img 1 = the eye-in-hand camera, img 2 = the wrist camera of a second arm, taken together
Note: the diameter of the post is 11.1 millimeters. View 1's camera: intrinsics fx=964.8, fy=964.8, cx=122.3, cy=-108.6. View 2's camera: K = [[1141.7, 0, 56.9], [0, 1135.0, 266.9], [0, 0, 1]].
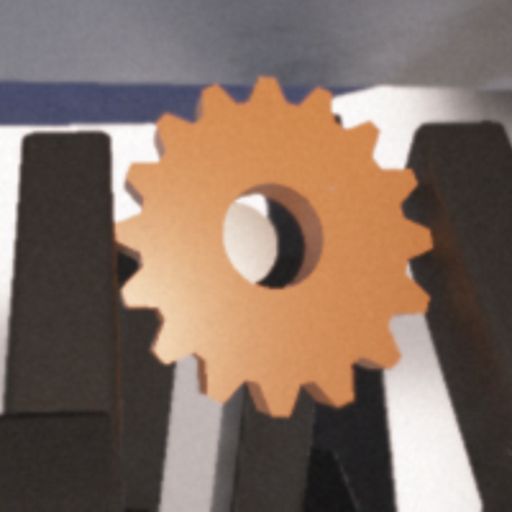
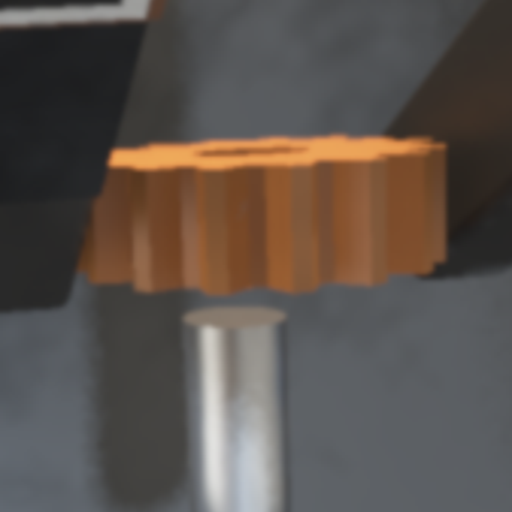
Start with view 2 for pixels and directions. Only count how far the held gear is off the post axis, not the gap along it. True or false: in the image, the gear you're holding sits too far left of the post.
False
